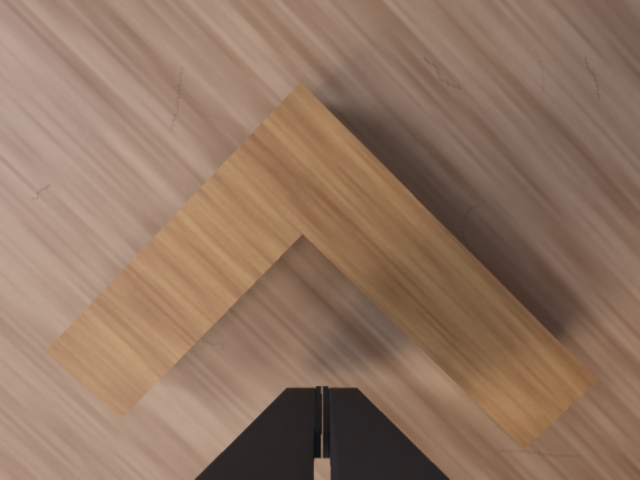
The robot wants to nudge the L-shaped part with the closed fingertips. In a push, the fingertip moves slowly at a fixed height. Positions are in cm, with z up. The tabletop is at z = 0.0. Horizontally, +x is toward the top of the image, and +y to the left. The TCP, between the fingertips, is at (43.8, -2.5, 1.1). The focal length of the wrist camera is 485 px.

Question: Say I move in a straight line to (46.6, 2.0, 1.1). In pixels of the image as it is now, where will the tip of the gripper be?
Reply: (149, 295)

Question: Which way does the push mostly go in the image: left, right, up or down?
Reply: left

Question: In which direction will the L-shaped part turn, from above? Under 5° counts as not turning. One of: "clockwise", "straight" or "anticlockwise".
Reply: clockwise

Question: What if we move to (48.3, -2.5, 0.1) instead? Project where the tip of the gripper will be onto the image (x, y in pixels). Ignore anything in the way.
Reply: (322, 226)

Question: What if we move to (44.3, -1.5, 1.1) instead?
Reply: (284, 378)

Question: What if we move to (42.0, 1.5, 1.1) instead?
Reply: (174, 458)

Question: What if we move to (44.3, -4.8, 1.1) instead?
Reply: (406, 380)
